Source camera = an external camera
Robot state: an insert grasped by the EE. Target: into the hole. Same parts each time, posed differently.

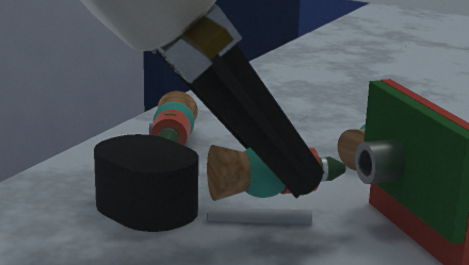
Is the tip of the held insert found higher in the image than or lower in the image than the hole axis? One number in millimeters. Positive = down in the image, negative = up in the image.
1

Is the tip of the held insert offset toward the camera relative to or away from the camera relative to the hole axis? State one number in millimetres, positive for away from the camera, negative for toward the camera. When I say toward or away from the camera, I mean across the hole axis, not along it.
2

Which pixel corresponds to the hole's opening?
(364, 163)

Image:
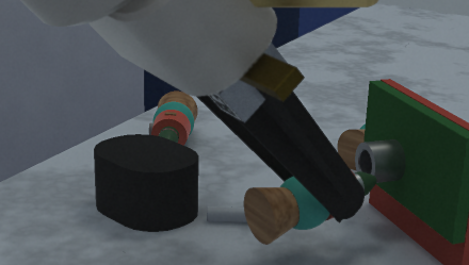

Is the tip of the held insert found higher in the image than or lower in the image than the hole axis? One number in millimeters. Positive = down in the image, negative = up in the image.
8

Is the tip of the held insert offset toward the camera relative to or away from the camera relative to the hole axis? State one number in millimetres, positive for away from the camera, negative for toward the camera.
-10

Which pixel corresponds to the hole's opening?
(364, 163)

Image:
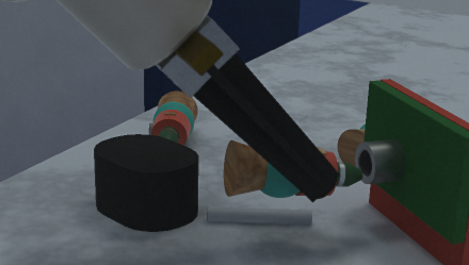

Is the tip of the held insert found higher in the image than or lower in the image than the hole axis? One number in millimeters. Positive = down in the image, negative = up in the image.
6

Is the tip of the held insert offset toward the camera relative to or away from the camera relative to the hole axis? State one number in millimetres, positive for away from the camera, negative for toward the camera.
-5

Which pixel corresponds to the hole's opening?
(364, 163)

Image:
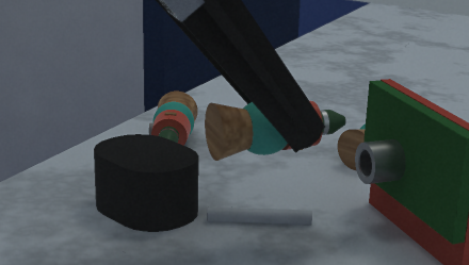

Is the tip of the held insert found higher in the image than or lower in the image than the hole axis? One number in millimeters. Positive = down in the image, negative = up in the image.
-21

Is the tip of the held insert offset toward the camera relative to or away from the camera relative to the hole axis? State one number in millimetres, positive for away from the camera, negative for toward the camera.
-6

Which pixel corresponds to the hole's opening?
(364, 163)

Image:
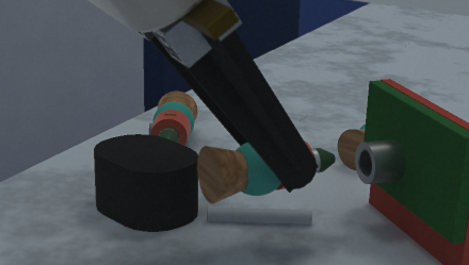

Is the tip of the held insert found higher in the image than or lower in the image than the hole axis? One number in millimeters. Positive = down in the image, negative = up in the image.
-4

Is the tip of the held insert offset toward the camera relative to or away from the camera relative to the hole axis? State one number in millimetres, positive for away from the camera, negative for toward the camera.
1

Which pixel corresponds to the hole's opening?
(364, 163)

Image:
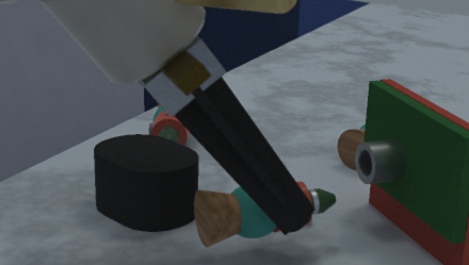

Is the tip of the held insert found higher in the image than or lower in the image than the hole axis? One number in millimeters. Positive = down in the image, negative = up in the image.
15

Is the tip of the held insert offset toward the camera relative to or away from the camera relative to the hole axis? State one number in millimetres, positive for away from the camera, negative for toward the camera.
-4

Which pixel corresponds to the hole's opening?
(364, 163)

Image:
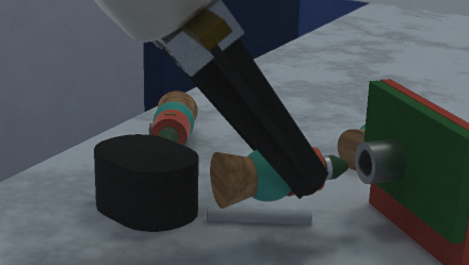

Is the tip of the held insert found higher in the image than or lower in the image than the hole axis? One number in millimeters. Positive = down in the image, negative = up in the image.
0

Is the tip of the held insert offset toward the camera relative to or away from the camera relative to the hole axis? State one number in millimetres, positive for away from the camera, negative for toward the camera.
0

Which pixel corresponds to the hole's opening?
(364, 163)

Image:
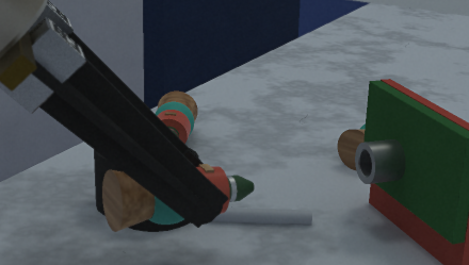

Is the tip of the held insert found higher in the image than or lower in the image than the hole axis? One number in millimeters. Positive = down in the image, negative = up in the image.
5

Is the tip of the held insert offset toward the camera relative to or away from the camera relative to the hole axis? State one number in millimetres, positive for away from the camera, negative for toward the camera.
-3

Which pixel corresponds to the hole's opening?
(364, 163)
